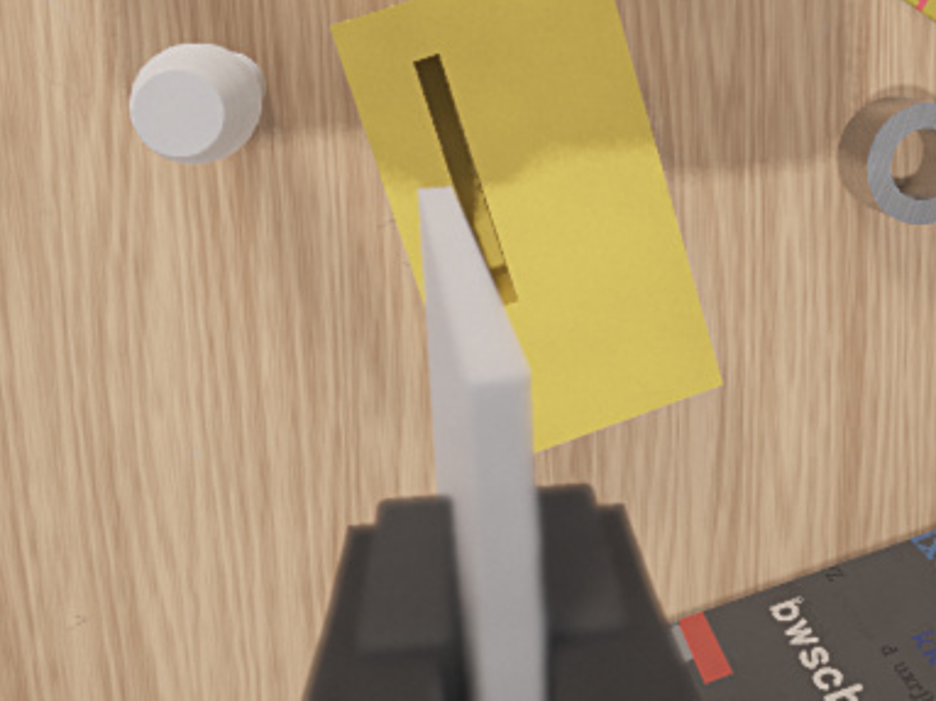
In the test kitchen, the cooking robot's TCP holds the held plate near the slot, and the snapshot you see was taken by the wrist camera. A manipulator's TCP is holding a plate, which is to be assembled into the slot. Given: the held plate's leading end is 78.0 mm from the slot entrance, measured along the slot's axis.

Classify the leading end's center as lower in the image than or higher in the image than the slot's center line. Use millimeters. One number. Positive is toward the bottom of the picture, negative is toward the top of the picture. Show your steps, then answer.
Leading end at [448, 416], slot at [467, 184]
Gap along the axis ≈ 78.0 mm
Pushed straight in, it lands at [425, 228]
Its miss has a component of 42.2 px toward the bottom of the picture
Scale that way ≈ 5.05 px/mm
Offset = 42.2 / 5.05 = 8.4 mm
Answer: 8.4

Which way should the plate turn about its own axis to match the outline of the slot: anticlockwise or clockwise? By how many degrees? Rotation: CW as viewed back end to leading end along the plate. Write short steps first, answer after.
Across its leading end, its midline runs from [432, 418] to [463, 414]
Matched to the slot, that would run from [433, 421] to [463, 410]
So it's rolled about 14° clockwise
Answer: Anticlockwise, 14°
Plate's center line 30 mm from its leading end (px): [484, 607]
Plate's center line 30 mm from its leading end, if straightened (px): [471, 607]
